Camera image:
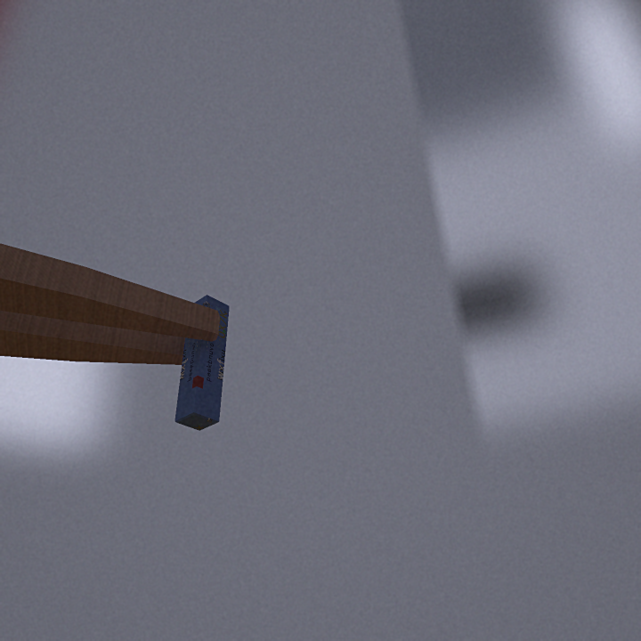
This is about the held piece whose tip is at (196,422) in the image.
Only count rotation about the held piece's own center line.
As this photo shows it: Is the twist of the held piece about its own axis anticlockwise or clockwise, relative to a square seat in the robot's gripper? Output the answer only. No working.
Clockwise
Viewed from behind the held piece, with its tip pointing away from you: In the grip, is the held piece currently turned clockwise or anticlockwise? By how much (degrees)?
Anticlockwise, 27°
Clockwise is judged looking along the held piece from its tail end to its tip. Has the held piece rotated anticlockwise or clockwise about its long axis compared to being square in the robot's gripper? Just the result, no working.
Anticlockwise
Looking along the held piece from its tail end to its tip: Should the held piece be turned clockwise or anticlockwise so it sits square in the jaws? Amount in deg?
Clockwise, 27°
